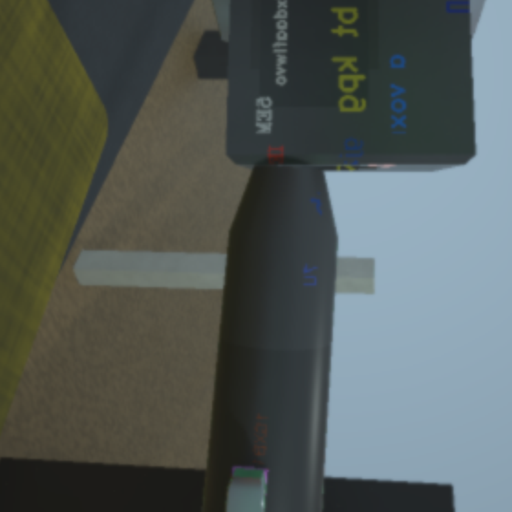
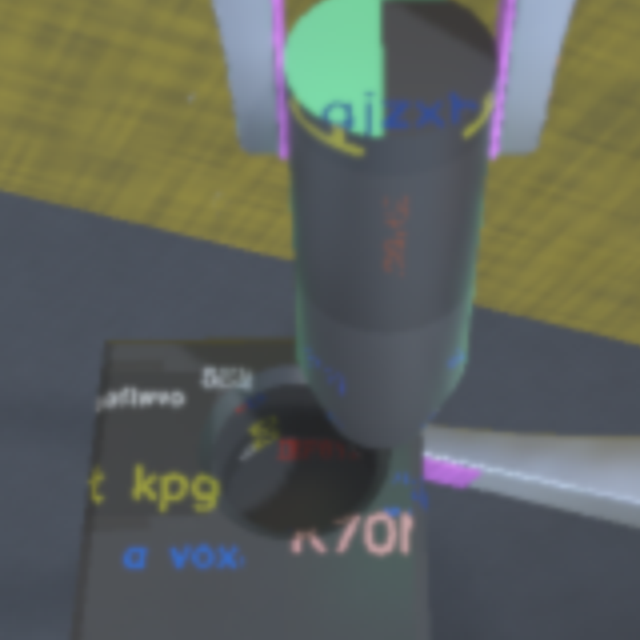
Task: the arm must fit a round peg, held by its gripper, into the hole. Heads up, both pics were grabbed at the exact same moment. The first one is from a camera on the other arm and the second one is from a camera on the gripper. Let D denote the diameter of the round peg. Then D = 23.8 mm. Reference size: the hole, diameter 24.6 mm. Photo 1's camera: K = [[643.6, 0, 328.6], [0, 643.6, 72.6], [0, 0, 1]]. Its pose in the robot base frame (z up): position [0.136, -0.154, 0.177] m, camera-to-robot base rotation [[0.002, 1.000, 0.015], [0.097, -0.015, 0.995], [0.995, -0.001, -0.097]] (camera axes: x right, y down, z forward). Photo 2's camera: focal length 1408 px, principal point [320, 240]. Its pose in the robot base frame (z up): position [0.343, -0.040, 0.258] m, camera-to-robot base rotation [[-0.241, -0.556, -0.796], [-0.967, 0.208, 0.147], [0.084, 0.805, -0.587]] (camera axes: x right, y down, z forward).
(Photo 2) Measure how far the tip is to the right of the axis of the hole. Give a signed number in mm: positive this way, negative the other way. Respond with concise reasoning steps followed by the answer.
Tip at [380, 403], hole at [294, 449]
Gap along the axis ≈ 0.7 mm
Pushed straight in, it lands at [380, 405]
Its miss has a component of 88.4 px to the right
Scale that way ≈ 6.71 px/mm
Offset = 88.4 / 6.71 = 13.2 mm
Answer: 13.2

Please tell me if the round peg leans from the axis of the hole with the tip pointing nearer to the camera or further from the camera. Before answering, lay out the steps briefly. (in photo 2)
If it were straight, the round peg would be seen about 28° from end-on
It's seen about 32° from end-on
Its rear end leans 32 - 28 = 4° further from the camera, so its tip points nearer to the camera
Answer: nearer

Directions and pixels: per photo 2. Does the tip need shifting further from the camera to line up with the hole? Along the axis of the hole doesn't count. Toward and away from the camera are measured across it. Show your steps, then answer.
Photo 2: tip at [380, 403], hole at [294, 449]
Photo 1: tip at [288, 168], hole at [322, 167]
Let g be the gap along the axis, d the offset away from photo 2's camera, and s the offset to the right in photo 2
s ≈ 13.2 mm
In photo 2 it looks 5.1 mm out along the axis: 0.45 g + 0.89 d - 0.06 s = 5.1
In photo 1 it looks 0.2 mm out along the axis: 1.0 g - 0.04 s = 0.2
Solving: g = 0.7 mm, d = 6.3 mm
Answer: no

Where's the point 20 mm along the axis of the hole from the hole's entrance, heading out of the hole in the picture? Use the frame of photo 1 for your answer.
[321, 253]

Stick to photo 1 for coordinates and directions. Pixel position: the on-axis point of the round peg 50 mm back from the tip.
[270, 413]

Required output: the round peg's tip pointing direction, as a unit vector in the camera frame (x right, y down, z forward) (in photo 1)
[0.06, -0.98, 0.21]

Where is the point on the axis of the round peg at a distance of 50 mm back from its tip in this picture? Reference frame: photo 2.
[387, 184]

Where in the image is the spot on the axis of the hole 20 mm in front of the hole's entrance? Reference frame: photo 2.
[286, 383]

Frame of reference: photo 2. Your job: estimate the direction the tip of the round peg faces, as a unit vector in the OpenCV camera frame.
[0.02, 0.62, 0.78]

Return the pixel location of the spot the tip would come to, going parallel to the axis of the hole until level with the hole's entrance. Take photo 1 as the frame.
[289, 165]
